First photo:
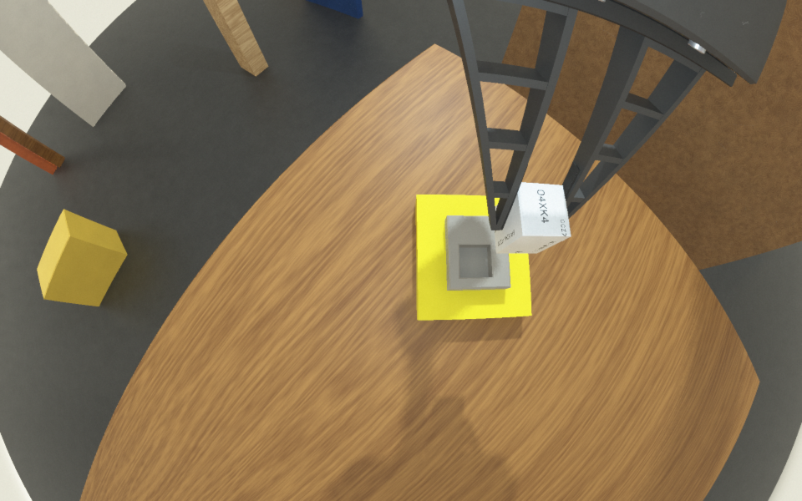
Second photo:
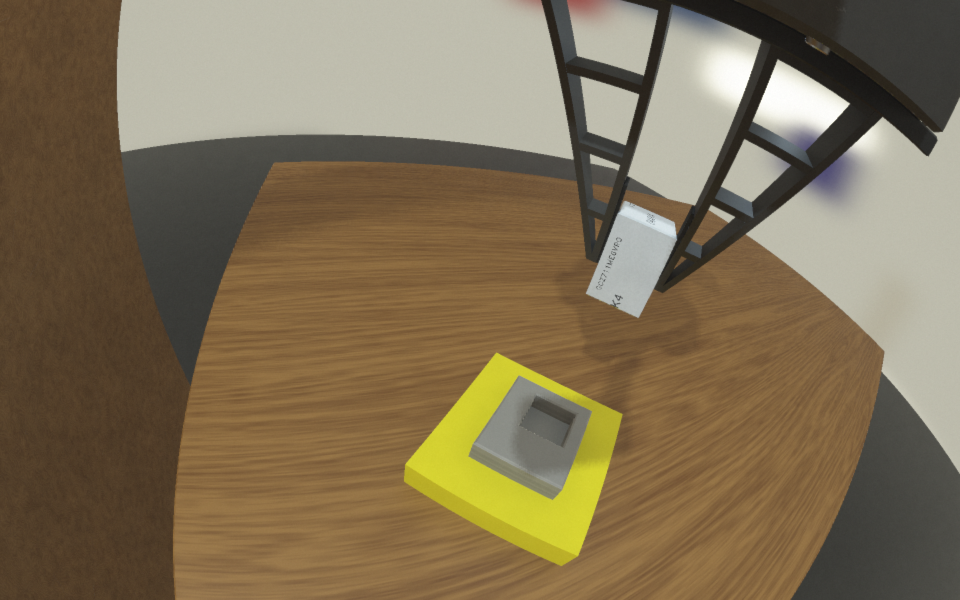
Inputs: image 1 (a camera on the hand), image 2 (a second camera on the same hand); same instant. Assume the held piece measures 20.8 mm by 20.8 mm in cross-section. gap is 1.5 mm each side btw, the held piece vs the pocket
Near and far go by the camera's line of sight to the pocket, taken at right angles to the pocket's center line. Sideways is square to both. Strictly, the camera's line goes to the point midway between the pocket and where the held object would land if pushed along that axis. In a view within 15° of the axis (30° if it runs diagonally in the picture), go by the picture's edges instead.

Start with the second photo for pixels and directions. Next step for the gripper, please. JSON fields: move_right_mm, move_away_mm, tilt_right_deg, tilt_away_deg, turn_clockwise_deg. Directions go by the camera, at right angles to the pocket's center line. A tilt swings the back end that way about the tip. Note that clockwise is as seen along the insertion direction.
{"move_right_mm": -0.3, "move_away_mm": -0.3, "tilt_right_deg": 0, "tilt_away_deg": 0, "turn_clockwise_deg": 0}
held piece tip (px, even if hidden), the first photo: (514, 231)
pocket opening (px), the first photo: (476, 260)
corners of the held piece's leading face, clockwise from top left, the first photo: (493, 211), (531, 212), (535, 252), (496, 252)
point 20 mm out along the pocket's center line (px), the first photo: (483, 255)
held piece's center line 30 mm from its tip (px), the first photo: (542, 210)
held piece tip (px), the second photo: (615, 294)
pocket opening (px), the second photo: (549, 419)
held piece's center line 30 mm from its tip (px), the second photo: (646, 223)
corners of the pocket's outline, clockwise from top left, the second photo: (536, 394), (576, 413), (563, 446), (519, 424)
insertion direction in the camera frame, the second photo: [-0.20, 0.81, 0.56]
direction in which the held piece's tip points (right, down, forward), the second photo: [-0.19, 0.81, 0.56]
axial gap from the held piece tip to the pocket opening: 77.6 mm
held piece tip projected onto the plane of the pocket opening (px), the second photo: (550, 419)
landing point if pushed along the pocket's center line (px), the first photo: (475, 261)
